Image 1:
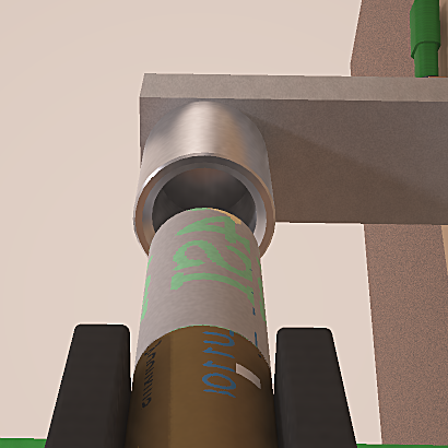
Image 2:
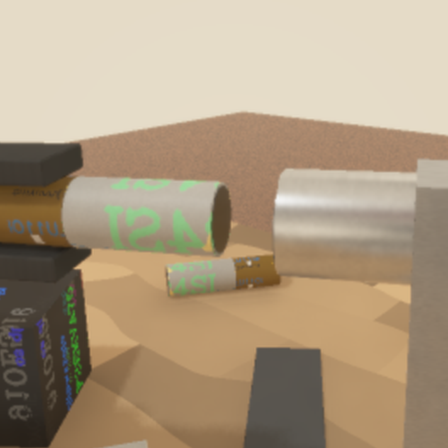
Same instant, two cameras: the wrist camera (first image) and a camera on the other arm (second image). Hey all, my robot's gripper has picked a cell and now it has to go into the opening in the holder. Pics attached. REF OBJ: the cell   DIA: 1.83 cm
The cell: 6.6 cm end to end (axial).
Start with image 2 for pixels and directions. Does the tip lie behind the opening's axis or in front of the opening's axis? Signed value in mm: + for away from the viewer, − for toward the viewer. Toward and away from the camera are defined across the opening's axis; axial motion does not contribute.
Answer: 0.1

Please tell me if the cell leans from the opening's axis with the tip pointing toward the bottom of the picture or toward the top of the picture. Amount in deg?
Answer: 0°
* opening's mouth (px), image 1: [204, 221]
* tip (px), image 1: [204, 258]
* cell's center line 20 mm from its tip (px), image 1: [203, 317]
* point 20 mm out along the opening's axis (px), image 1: [203, 271]
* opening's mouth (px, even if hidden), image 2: [283, 222]
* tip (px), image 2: [222, 219]
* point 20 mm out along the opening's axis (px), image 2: [203, 218]
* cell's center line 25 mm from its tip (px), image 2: [127, 214]
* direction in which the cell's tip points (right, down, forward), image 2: [0.96, 0.05, -0.26]
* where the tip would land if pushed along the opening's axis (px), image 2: [283, 222]
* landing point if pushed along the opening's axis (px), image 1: [204, 221]
